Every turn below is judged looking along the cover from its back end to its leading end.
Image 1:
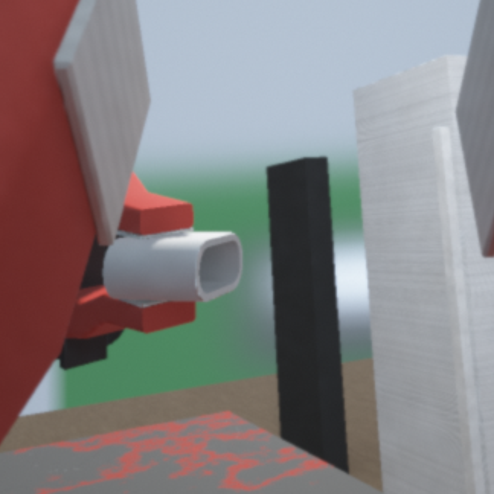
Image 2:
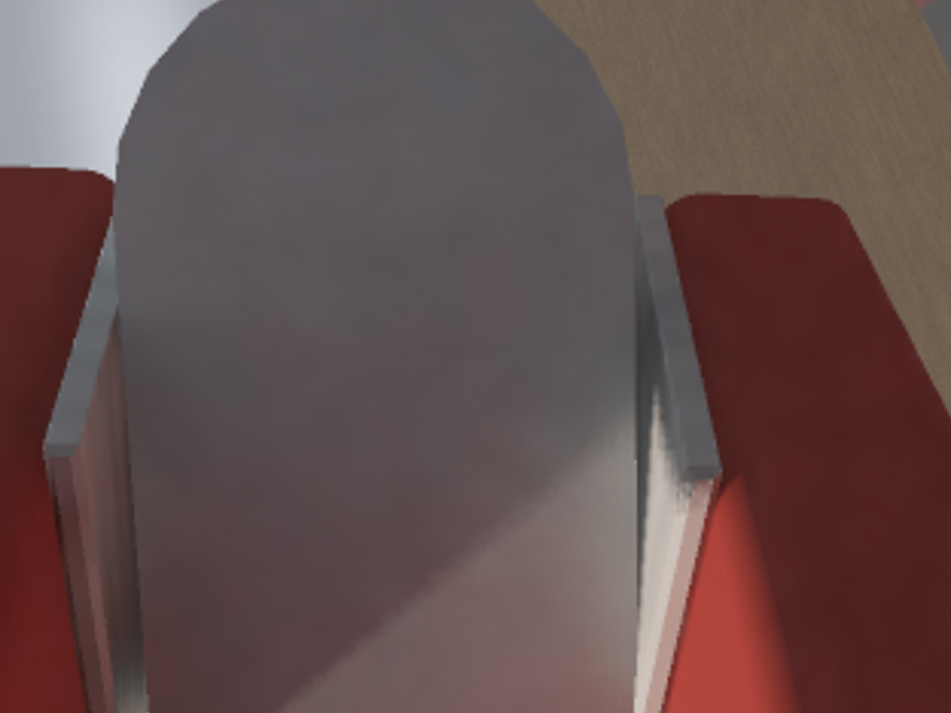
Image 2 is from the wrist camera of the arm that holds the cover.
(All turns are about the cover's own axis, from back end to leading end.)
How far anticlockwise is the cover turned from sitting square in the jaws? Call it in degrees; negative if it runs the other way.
4
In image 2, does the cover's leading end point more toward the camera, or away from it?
Away
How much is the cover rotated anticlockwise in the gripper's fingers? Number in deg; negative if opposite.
4
